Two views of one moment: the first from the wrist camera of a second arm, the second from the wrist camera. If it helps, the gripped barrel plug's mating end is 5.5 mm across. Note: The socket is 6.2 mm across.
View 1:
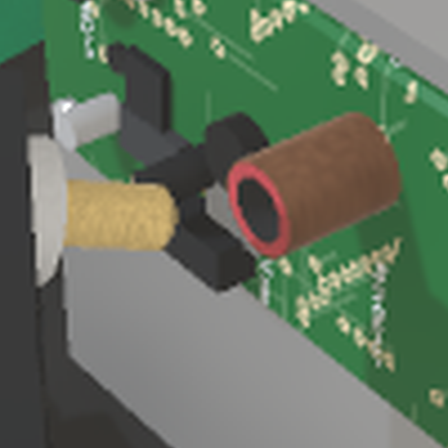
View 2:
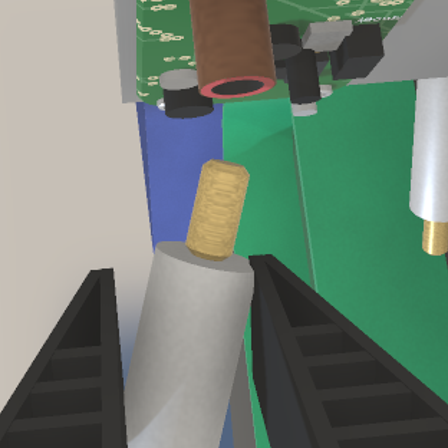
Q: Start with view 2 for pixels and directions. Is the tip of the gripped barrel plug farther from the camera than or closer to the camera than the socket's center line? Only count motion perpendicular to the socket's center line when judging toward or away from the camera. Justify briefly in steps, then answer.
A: View 2: leading end at (227, 162), socket at (237, 87)
View 1: leading end at (167, 218), socket at (258, 209)
Let g be the gap along the axis, d the offset away from view 2's camera, and s the offset to the right in view 2
s ≈ -2.1 mm
In view 2 it looks 8.4 mm out along the axis: 0.96 g + 0.27 d = 8.4
In view 1 it looks -2.4 mm across the axis (down is positive): -0.57 d + 0.82 s = -2.4
Solving: g = 8.4 mm, d = 1.2 mm
So: Farther

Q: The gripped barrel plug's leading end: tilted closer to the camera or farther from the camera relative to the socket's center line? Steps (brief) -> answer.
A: If it were straight, the gripped barrel plug would be seen about 79° from end-on
It's seen about 96° from end-on
Its tail end leans 96 - 79 = 17° farther from the camera, so its leading end points closer to the camera
So: Closer
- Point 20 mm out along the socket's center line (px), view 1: (62, 298)
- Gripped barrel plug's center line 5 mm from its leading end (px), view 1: (111, 215)
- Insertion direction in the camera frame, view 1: [0.78, -0.40, 0.49]
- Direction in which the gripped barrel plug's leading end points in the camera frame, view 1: [0.90, 0.02, 0.44]
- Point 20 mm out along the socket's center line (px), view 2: (258, 262)
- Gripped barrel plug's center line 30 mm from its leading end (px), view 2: (172, 414)
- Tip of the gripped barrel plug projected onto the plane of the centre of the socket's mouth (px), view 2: (219, 92)
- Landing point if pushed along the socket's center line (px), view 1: (247, 183)
